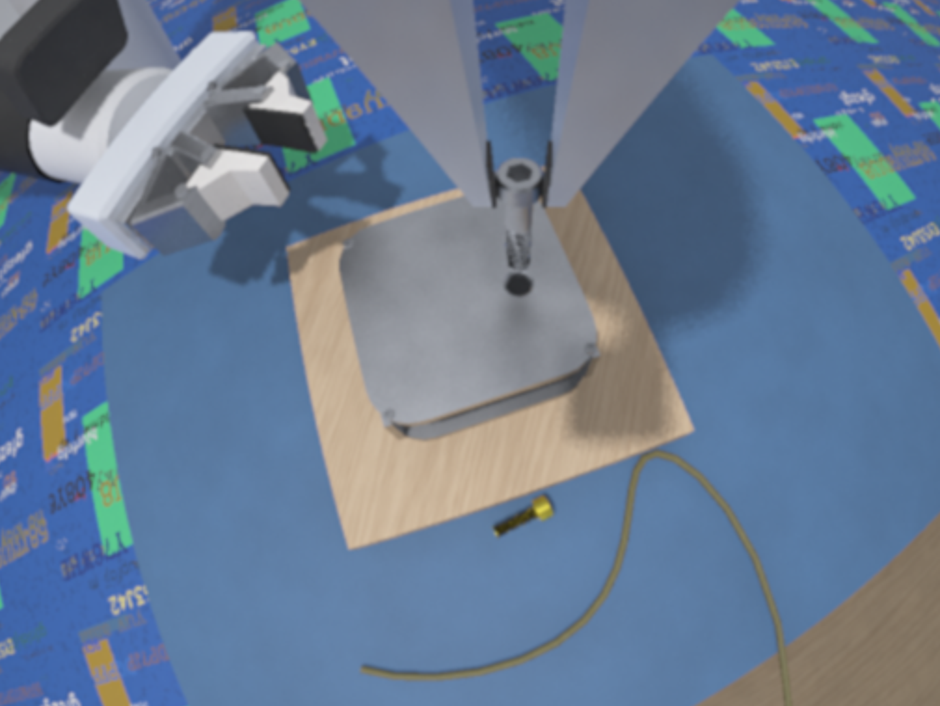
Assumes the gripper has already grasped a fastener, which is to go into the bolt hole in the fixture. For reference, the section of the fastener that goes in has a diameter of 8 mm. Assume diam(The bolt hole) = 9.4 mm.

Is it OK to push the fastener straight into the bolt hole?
Yes. It's lined up and straight, so slide it straight in.
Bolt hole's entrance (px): (518, 283)
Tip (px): (518, 262)
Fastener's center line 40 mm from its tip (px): (519, 182)
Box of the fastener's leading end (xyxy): [506, 252, 529, 272]
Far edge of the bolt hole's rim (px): (518, 271)
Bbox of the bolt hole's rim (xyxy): [505, 271, 532, 294]
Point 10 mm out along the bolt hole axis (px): (518, 268)
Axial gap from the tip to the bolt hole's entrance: 14.9 mm
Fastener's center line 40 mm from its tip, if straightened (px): (518, 182)
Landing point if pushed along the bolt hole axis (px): (518, 284)
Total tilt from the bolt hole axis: 0°
